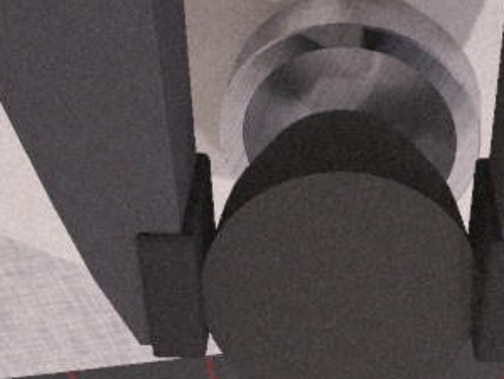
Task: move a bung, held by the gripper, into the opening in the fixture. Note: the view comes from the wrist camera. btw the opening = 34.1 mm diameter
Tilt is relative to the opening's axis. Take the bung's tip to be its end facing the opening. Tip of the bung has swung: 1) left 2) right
1
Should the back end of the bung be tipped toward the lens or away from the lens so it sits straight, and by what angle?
Away from the lens, 11°
